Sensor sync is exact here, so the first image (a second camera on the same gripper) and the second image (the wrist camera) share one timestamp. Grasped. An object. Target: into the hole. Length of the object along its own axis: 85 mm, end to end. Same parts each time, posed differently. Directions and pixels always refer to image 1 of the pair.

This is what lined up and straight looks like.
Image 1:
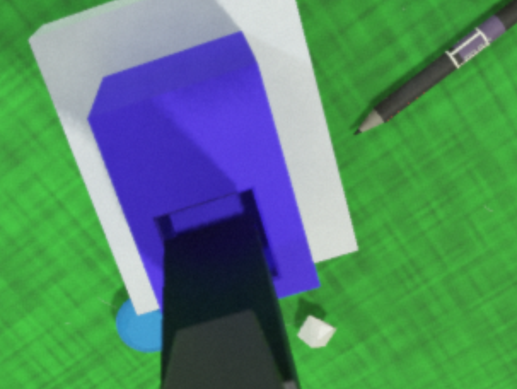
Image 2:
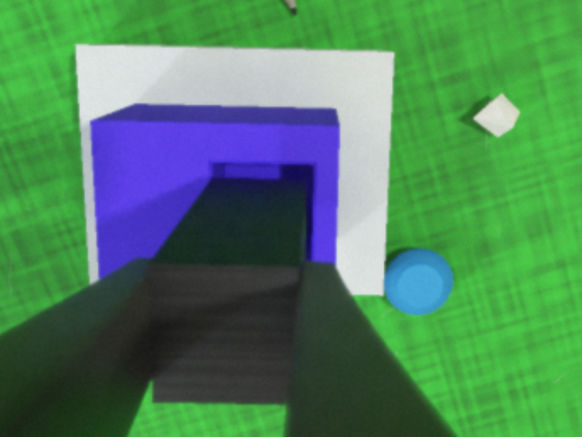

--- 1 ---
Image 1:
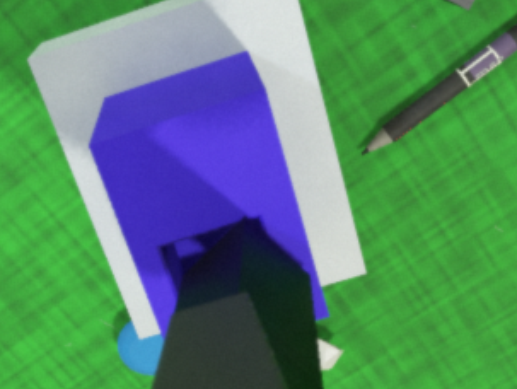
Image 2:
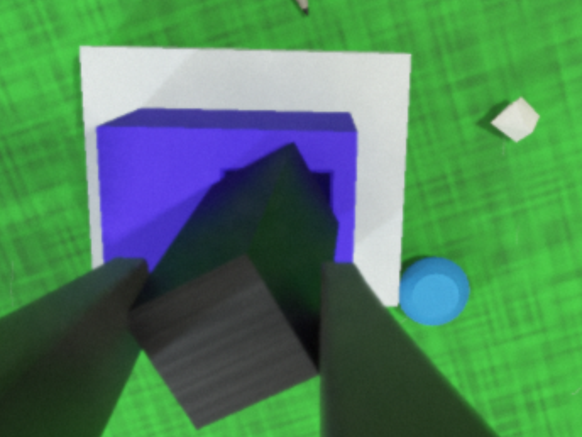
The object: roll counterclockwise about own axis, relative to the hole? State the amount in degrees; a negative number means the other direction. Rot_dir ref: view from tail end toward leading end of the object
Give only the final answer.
+29.6
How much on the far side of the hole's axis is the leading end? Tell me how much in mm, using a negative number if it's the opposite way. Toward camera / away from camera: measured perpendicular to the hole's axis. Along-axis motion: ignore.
-1
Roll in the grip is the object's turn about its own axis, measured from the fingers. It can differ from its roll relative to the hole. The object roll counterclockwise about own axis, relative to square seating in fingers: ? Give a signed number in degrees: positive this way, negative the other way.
+29.8
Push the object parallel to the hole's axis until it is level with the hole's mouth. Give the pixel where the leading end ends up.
[245, 271]
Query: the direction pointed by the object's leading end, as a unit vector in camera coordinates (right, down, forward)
[0.09, -0.40, 0.91]
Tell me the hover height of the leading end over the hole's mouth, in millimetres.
3

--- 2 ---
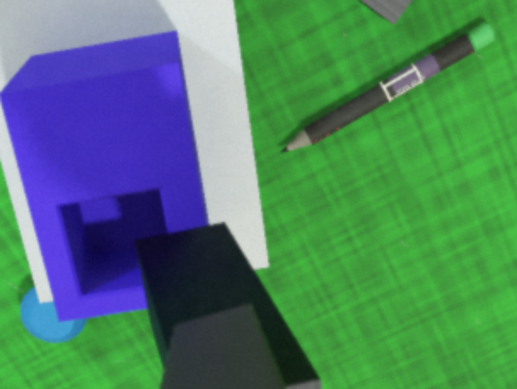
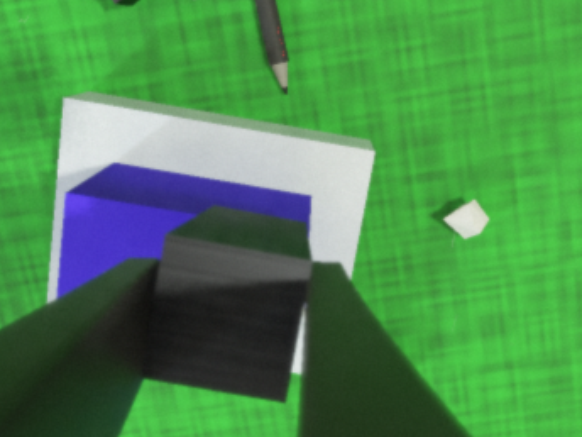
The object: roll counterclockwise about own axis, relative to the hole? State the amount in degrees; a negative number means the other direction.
-1.1
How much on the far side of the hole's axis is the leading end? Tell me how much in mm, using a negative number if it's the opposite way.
+2
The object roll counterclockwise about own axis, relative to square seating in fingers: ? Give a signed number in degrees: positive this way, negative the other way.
-9.4
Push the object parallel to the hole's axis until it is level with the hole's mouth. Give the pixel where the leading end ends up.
[186, 256]
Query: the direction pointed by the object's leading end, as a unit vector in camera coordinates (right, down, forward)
[-0.16, -0.41, 0.90]
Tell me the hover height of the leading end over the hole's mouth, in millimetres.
11

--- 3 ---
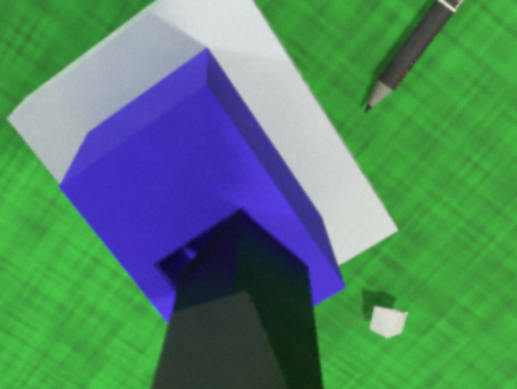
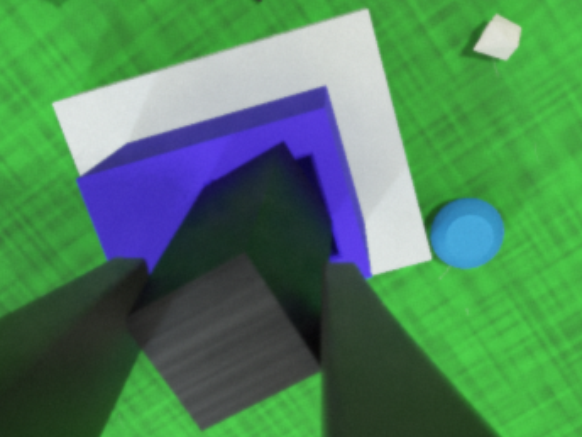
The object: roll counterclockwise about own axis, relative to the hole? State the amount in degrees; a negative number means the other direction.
+14.4
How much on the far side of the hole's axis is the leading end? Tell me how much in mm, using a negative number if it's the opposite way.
-3
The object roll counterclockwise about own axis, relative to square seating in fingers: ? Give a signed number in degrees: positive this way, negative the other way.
+31.7
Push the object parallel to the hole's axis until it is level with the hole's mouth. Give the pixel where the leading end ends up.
[243, 267]
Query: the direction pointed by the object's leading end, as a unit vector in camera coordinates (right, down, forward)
[0.08, -0.43, 0.90]
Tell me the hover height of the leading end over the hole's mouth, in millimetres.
1

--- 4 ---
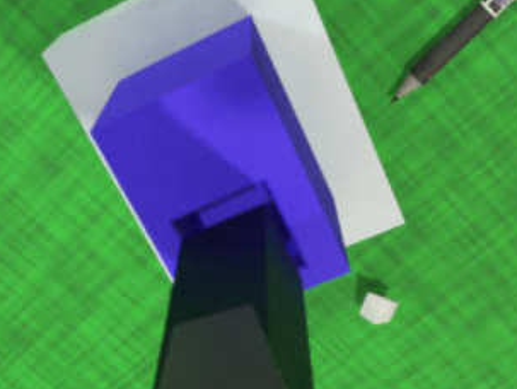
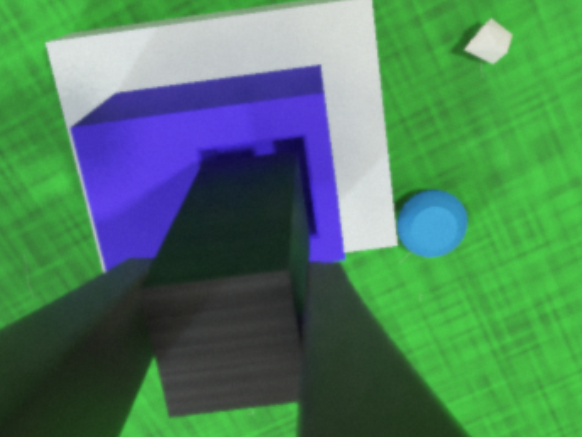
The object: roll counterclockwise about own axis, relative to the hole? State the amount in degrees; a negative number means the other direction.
0.0
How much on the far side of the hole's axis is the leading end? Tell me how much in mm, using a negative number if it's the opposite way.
0
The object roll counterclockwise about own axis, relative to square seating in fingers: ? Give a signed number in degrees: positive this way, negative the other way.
+8.9
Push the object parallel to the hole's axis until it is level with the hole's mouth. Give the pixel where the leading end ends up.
[242, 243]
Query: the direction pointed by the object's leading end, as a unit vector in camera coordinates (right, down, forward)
[0.08, -0.47, 0.88]
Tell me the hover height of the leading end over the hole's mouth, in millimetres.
10

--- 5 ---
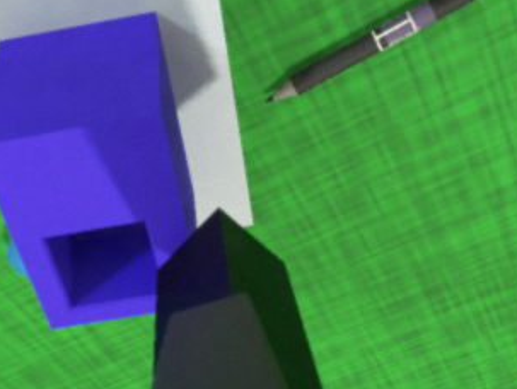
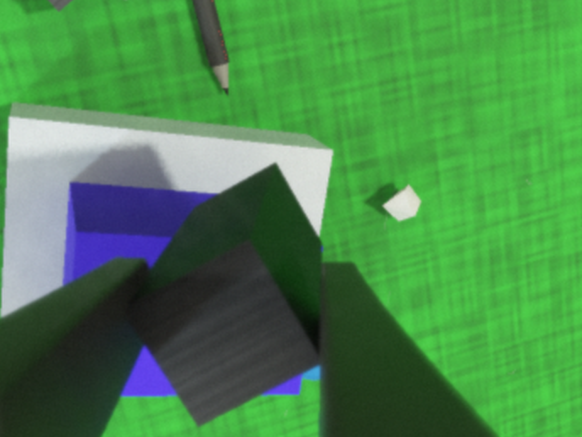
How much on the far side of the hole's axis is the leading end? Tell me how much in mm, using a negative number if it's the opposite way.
-7
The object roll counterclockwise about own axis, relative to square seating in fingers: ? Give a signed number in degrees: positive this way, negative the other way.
+30.2
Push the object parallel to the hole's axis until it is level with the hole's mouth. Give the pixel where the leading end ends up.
[218, 246]
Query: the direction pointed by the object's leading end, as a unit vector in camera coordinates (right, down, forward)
[-0.01, -0.43, 0.90]
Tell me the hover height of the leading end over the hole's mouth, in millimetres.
8
